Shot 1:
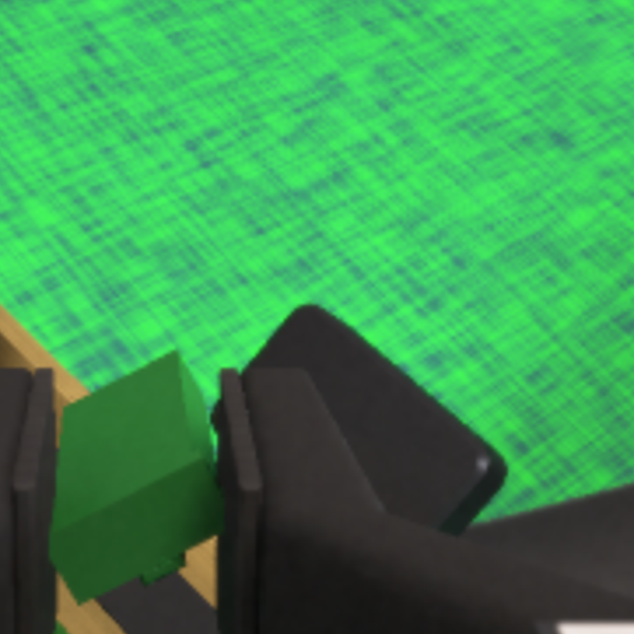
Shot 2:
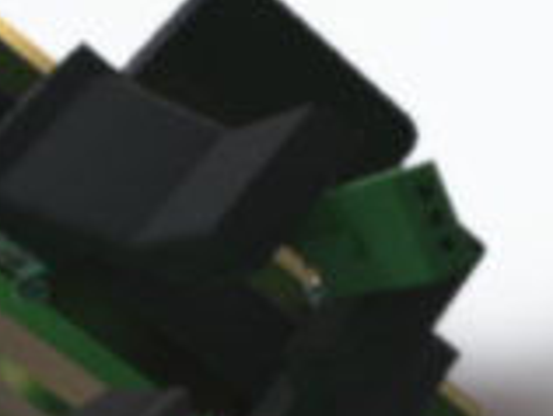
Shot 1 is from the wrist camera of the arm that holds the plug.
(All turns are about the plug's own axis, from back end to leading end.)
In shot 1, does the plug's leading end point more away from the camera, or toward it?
away

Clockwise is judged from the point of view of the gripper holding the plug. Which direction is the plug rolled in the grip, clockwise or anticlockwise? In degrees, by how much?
anticlockwise, 28°
